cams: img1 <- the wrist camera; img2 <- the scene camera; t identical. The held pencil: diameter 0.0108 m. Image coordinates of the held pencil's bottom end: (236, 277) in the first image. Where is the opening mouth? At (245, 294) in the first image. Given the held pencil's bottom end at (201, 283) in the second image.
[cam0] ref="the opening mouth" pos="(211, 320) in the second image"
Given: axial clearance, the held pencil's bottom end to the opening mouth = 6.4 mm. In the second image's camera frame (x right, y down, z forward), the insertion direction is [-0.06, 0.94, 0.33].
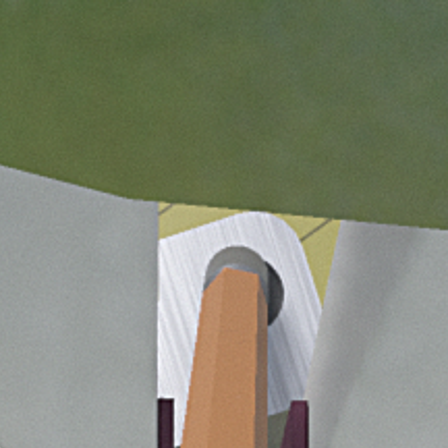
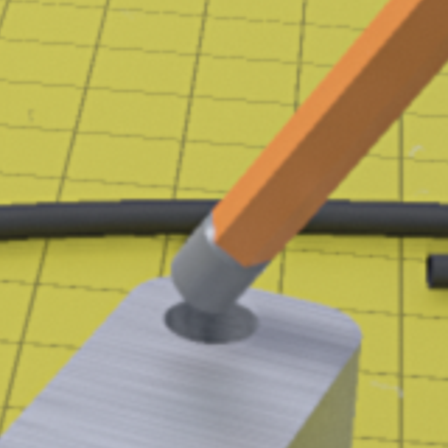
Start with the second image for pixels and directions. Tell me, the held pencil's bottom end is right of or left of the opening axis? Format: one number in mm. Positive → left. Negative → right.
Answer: 1.7

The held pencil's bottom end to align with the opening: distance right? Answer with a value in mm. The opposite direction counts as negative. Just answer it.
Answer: 1.7

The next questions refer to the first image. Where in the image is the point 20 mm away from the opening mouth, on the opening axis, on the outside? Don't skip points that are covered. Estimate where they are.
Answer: (254, 251)

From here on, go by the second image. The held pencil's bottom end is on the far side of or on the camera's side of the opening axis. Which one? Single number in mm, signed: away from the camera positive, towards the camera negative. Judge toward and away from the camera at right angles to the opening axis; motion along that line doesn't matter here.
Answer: -1.1

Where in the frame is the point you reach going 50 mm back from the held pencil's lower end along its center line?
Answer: (372, 85)

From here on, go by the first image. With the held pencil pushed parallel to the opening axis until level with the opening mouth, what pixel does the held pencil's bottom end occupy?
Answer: (234, 290)

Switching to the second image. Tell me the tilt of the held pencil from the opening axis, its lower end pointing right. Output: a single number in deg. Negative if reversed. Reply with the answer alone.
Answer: -24

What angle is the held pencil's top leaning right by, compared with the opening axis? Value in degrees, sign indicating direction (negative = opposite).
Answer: 24

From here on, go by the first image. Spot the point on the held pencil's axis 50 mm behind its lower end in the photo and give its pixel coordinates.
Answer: (229, 380)

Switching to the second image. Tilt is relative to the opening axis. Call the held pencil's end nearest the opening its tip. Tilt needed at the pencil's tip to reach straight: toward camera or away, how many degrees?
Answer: Toward, 26°

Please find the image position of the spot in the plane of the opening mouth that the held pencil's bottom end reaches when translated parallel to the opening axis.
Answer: (199, 323)
